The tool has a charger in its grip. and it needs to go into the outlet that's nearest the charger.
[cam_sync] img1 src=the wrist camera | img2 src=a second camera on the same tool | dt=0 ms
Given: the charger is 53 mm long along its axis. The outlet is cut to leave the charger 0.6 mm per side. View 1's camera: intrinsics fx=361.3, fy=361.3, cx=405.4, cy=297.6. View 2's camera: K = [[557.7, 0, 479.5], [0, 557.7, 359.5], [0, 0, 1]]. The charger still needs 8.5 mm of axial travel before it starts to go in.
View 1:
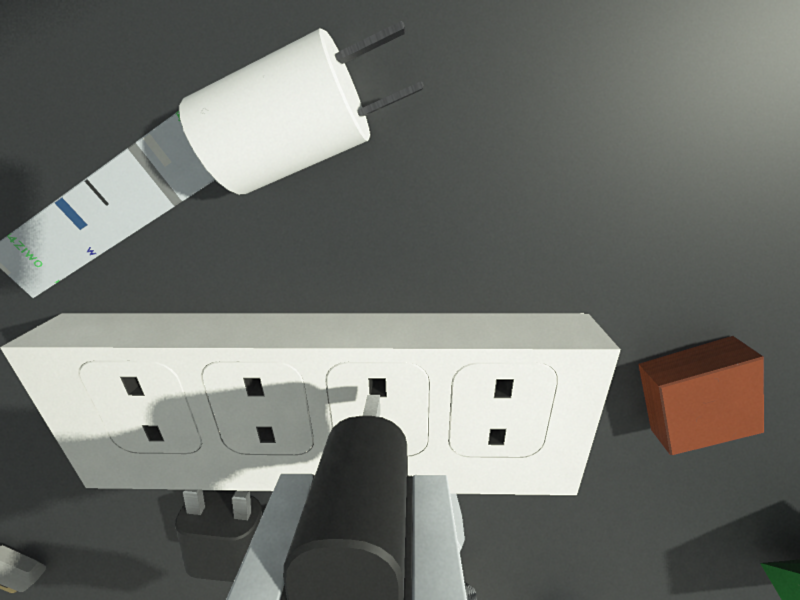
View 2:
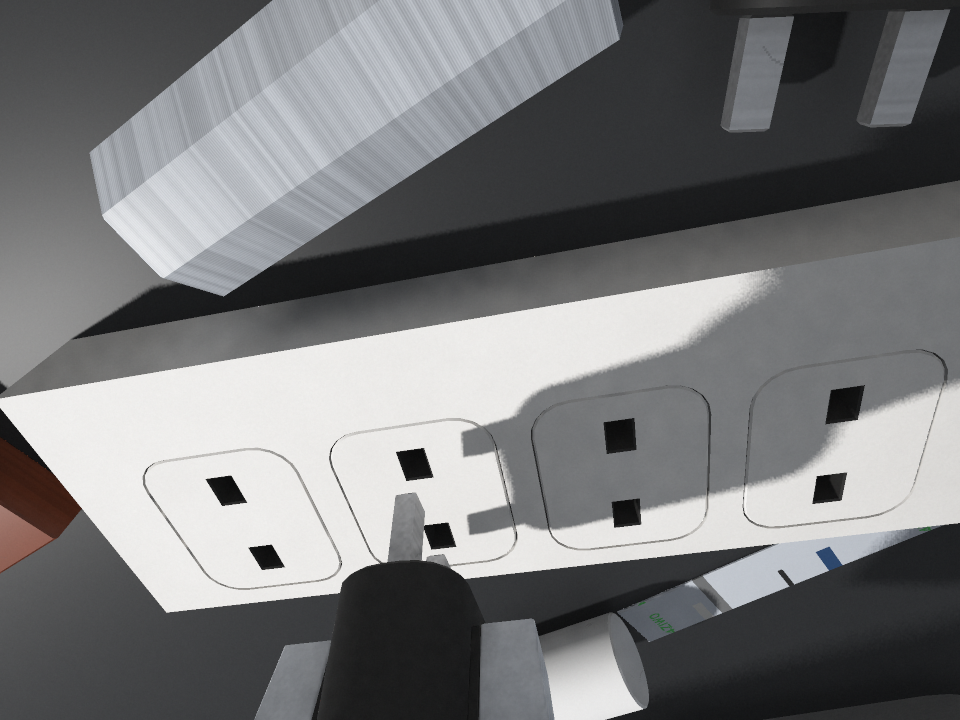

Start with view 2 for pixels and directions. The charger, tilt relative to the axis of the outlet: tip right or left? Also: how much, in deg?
Left, 3°
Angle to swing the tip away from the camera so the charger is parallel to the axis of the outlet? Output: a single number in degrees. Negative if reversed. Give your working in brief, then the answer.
If it were straight, the charger would be seen about 50° from end-on
It's seen about 58° from end-on
Its tail end leans 58 - 50 = 8° farther from the camera, so its tip points closer to the camera
Answer: 8
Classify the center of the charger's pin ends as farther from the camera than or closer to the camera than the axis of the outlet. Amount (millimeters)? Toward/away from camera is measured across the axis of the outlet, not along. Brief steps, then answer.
View 2: tip at x=425, y=533, outlet at x=428, y=502
View 1: tip at x=375, y=431, outlet at x=379, y=412
Let g be the gap along the axis, d the offset away from view 2's camera, and s the offset to the right in view 2
s ≈ 0.4 mm
In view 2 it looks 6.1 mm out along the axis: 0.73 g + 0.69 d = 6.1
In view 1 it looks 6.0 mm out along the axis: 0.7 g - 0.7 d - 0.14 s = 6.0
Solving: g = 8.5 mm, d = -0.2 mm
Answer: Closer, 0.2 mm
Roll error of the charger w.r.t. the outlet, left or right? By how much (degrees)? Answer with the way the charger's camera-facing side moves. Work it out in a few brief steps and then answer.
Across its tip, its midline runs from x=416, y=534 to x=435, y=532
Matched to the outlet, that would run from x=416, y=534 to x=435, y=532
So it's rolled about 0°
Answer: 0°
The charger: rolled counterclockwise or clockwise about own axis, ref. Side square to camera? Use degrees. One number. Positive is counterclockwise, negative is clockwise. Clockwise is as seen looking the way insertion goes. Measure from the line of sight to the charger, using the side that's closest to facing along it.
17
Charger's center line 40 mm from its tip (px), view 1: x=355, y=551
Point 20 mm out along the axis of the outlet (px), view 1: x=373, y=461
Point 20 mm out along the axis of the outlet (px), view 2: x=417, y=582
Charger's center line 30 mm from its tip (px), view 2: x=414, y=696
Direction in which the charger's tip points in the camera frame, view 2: [-0.01, -0.65, 0.76]
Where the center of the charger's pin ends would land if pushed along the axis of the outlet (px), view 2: x=429, y=502
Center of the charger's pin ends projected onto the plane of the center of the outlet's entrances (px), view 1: x=377, y=412
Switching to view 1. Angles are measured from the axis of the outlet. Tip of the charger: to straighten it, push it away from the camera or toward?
Toward
